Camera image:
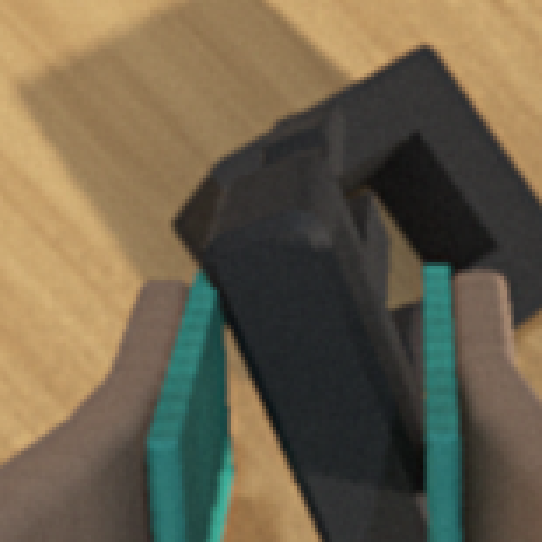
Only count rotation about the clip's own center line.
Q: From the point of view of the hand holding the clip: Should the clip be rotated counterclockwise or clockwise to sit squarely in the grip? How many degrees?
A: clockwise, 19.0 degrees
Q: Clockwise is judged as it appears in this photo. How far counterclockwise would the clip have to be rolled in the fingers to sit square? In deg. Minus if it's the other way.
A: -19.0
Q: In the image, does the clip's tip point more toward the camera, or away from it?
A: away
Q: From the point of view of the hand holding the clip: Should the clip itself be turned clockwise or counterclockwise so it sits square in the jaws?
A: clockwise
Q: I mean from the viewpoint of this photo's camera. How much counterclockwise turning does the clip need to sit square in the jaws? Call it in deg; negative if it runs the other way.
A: -19.0
